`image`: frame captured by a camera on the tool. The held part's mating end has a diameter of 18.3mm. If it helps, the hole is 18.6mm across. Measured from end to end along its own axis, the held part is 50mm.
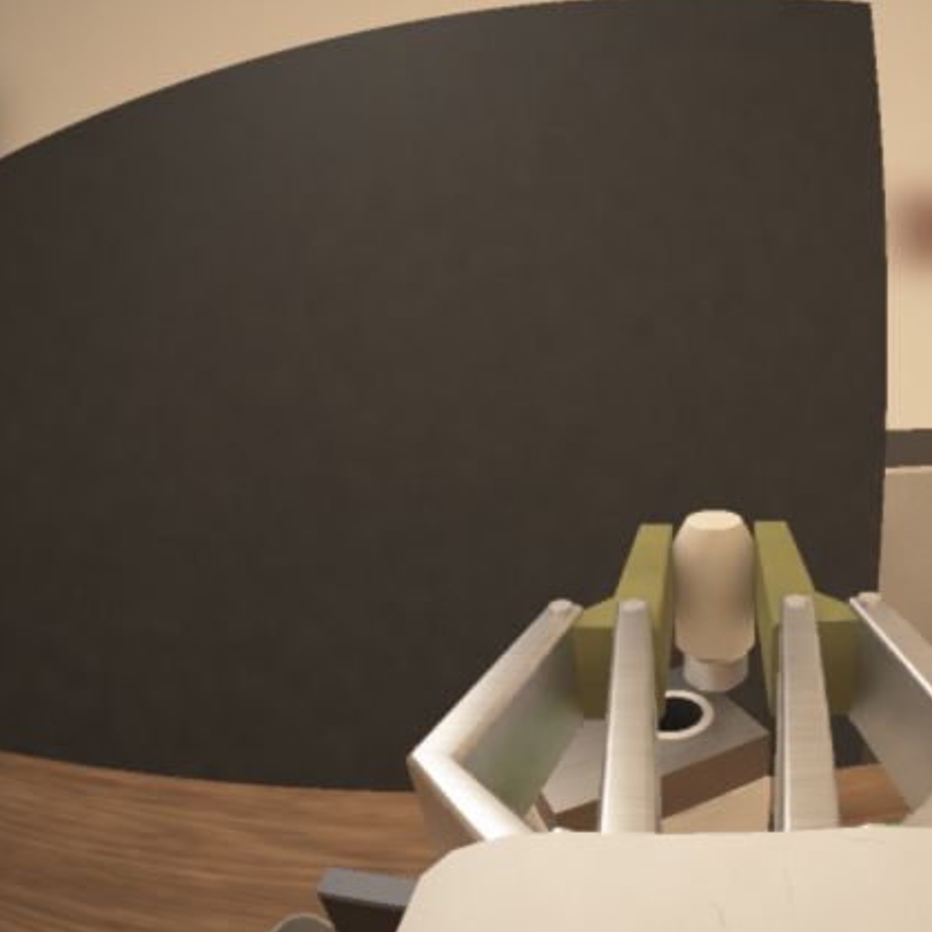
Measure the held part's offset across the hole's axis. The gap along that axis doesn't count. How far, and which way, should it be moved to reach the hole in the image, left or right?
13.1 mm left
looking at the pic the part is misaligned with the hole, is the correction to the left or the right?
to the left
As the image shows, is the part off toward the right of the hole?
Yes
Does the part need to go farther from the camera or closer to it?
Closer to the camera, by 7.4 mm.
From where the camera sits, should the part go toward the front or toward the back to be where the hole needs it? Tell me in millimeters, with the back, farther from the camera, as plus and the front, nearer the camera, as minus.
-7.4 mm
